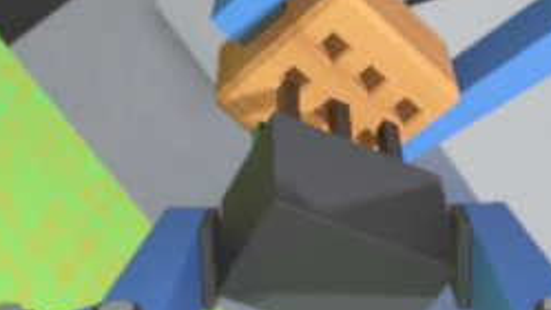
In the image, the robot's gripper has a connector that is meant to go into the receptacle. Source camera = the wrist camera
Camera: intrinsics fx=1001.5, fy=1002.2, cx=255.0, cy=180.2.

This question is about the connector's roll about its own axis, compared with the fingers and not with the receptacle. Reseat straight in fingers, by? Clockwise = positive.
-29°
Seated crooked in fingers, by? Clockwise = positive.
+29°
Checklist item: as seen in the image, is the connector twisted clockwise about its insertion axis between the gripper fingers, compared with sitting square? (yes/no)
Yes
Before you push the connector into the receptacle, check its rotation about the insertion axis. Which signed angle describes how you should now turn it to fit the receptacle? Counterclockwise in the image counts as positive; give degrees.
-19°
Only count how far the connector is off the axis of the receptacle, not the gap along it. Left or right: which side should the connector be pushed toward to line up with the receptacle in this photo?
right
